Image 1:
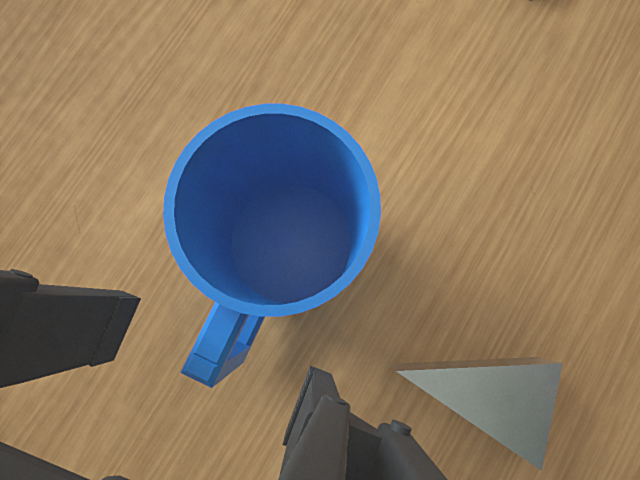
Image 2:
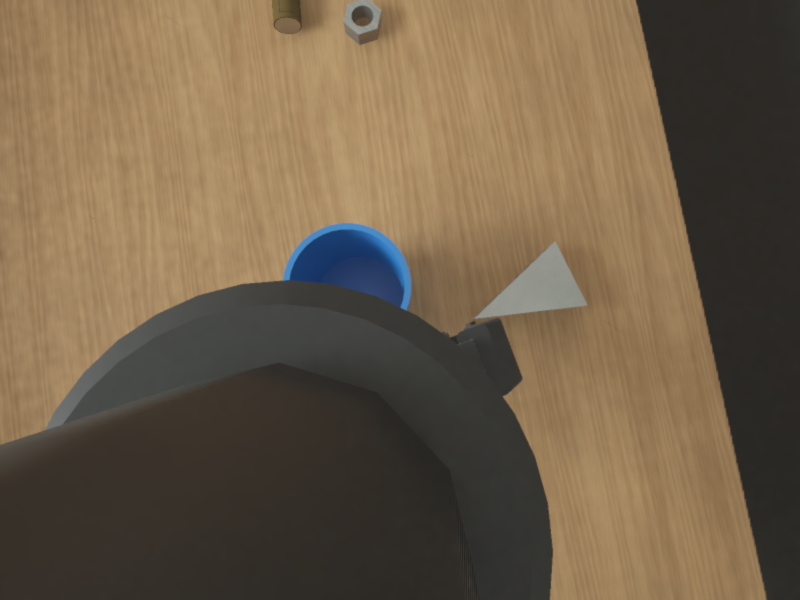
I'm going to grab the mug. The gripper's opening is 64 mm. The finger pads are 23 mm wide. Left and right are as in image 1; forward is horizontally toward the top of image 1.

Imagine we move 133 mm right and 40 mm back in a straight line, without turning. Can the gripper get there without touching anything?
No
